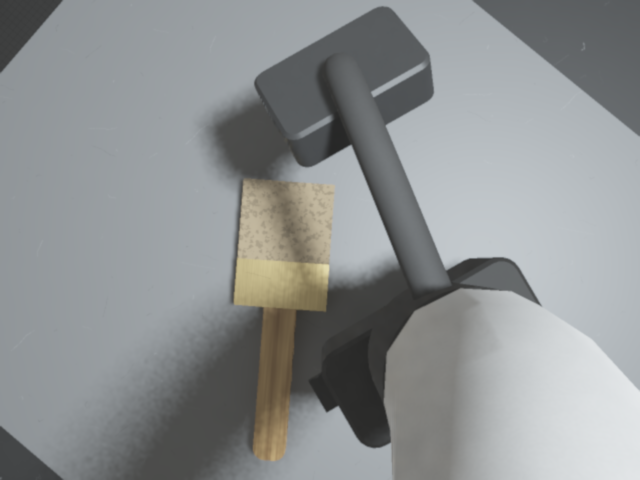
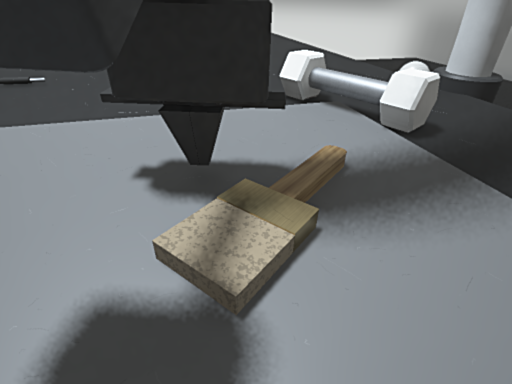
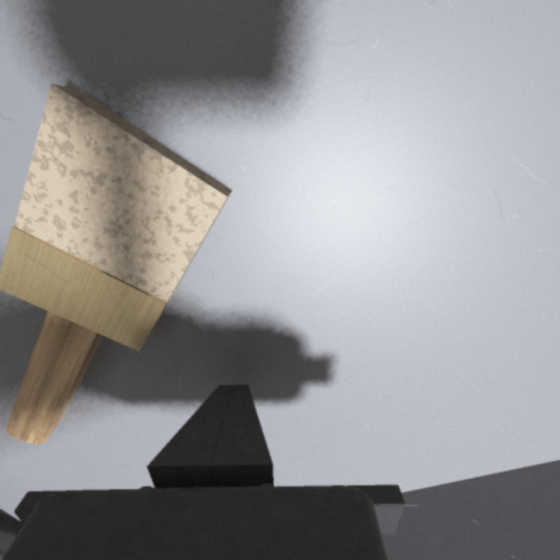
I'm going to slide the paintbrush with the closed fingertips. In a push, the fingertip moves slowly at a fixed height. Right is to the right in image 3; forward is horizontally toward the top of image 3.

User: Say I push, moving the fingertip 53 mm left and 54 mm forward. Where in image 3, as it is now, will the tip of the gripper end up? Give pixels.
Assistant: (83, 291)

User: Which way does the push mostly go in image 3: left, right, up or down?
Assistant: left

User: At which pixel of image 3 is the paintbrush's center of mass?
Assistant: (89, 296)

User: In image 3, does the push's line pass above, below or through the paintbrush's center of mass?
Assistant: Through it

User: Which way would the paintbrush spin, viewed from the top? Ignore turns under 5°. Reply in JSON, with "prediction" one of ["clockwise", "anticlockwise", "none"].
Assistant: {"prediction": "none"}
